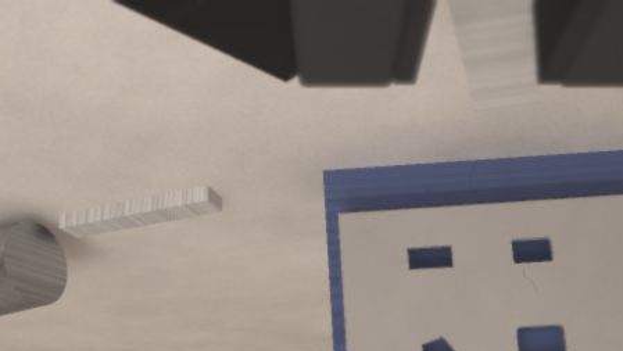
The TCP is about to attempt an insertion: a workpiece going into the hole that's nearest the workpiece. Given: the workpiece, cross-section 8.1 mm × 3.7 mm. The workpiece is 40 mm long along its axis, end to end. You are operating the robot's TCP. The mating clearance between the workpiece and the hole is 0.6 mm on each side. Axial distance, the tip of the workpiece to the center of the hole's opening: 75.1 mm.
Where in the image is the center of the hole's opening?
(430, 256)

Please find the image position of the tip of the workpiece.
(506, 95)

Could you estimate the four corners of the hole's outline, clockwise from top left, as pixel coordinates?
(407, 247), (451, 244), (453, 266), (409, 268)

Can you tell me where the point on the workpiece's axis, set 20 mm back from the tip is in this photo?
(493, 12)

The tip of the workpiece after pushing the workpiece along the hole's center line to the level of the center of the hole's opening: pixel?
(443, 269)

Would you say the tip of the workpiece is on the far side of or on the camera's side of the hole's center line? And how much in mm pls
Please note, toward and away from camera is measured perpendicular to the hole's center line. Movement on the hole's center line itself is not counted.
Camera's side, 1.8 mm

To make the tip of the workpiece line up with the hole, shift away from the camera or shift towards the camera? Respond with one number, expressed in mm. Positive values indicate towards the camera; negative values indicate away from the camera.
-1.8

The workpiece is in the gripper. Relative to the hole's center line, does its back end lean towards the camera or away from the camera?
Towards

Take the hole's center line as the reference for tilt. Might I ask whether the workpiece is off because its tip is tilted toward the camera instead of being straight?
No

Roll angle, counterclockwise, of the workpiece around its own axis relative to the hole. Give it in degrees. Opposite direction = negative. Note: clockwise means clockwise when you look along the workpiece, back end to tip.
-3

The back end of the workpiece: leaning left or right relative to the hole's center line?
Left

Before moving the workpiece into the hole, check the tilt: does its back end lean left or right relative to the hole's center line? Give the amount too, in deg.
Left, 13°
